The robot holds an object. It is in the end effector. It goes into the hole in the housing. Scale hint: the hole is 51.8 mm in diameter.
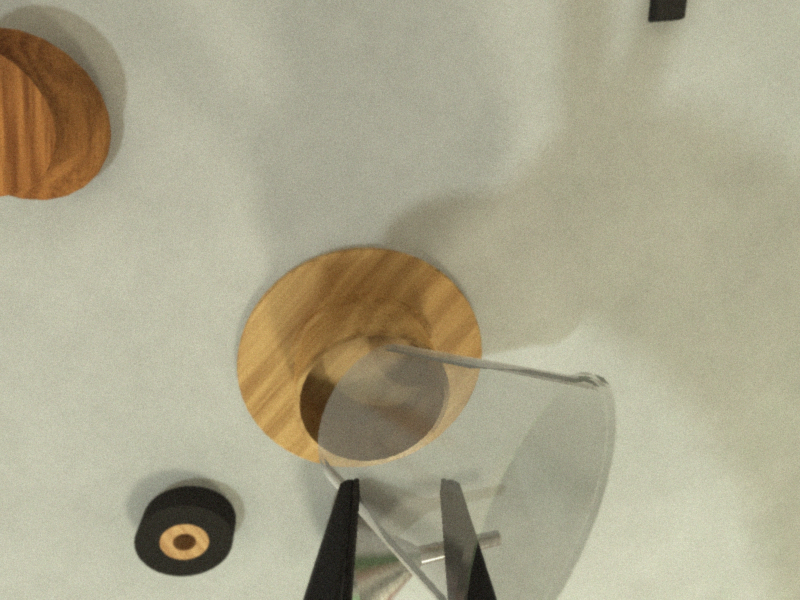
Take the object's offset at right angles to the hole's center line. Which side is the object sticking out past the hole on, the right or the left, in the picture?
right
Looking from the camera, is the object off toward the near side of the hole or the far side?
Near side
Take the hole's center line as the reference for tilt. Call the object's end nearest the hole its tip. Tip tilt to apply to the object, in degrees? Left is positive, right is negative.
-35°
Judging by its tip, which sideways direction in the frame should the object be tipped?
Right
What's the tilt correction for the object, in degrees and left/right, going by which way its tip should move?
35° right
